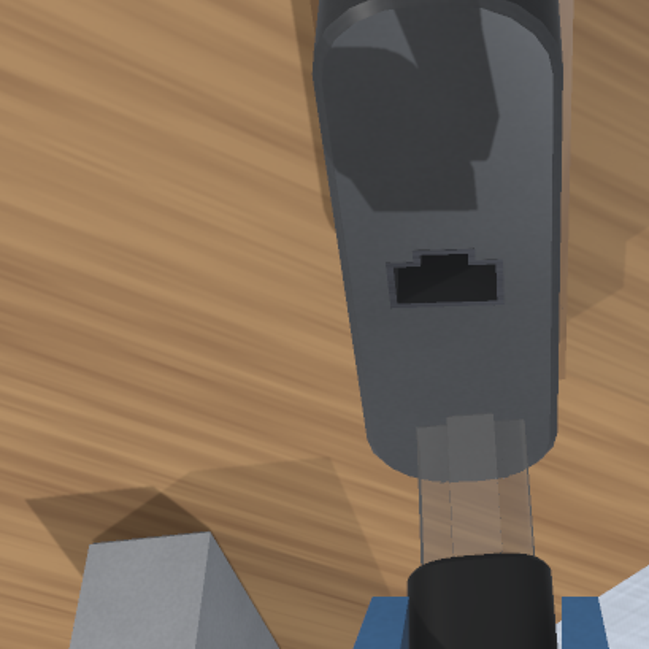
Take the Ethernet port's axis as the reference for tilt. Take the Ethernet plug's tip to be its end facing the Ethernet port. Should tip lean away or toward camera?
away
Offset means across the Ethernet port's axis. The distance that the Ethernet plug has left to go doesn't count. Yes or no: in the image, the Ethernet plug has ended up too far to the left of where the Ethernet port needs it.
No
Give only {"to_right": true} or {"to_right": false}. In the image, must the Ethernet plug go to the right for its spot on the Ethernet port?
{"to_right": false}
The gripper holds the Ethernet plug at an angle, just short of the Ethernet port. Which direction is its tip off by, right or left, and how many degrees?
Left, 3 degrees
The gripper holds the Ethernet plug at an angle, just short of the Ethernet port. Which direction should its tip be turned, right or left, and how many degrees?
Right, 3 degrees
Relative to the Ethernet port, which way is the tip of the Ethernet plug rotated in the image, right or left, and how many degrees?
Left, 3 degrees
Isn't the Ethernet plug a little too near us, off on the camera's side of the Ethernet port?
Yes
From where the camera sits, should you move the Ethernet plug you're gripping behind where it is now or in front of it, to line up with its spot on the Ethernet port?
Behind
